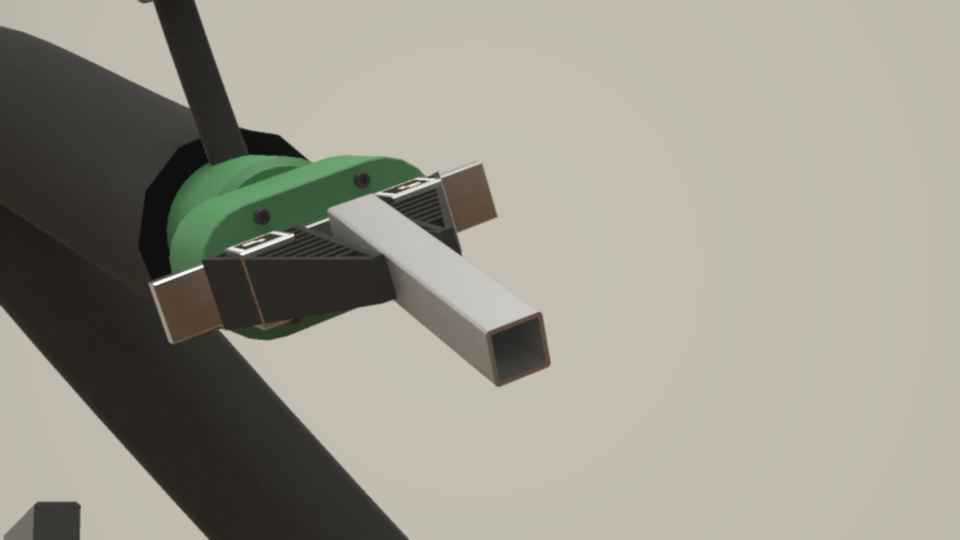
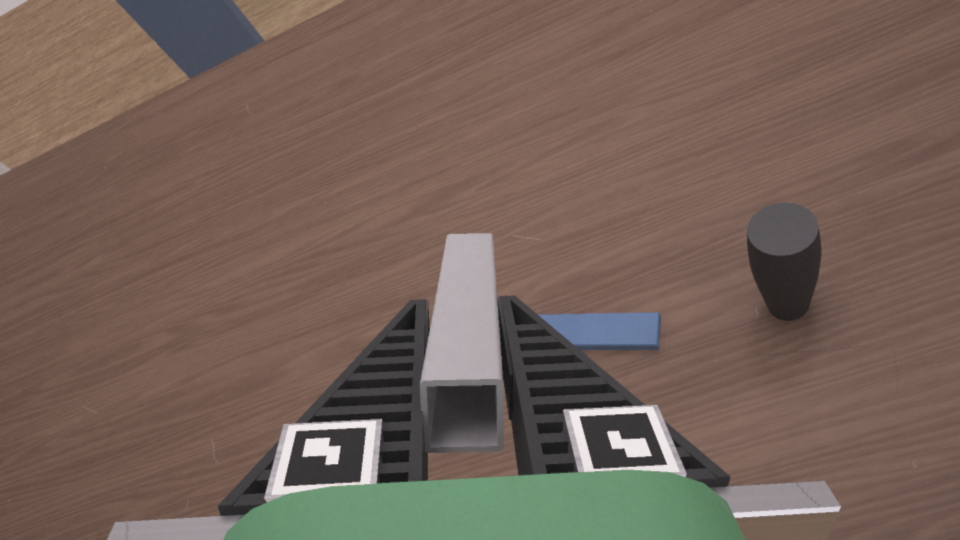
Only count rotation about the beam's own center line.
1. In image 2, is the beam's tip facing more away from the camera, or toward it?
Away
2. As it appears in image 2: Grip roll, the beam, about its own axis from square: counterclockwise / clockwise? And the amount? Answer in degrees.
0.0 degrees
